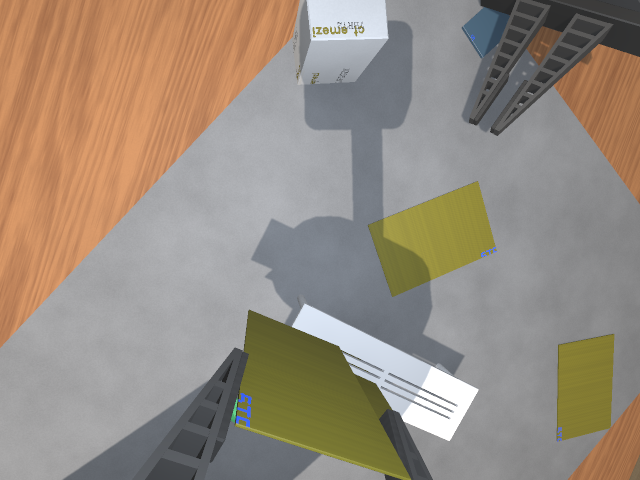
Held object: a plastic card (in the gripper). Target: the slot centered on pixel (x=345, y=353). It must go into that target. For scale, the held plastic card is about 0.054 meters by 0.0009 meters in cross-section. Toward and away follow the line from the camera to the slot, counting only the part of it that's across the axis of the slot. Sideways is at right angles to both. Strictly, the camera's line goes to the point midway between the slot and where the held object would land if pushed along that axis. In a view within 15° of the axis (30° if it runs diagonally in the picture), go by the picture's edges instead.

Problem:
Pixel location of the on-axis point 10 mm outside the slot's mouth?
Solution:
(350, 362)

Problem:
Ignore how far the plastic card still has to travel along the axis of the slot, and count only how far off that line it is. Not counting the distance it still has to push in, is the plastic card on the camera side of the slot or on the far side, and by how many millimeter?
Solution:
On the camera side, 28.4 mm.

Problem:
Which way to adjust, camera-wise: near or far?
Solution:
Far.

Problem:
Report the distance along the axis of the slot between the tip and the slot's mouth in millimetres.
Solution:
4.5 mm

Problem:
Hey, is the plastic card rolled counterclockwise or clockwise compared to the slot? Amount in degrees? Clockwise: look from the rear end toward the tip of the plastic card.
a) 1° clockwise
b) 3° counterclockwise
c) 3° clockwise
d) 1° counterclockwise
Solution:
b

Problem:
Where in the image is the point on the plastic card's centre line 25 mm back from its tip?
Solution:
(301, 350)

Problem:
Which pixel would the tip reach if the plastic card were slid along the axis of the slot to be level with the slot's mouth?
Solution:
(294, 325)

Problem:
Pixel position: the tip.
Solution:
(295, 329)

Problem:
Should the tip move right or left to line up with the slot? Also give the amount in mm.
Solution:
20.2 mm right

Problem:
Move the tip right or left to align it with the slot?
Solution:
right
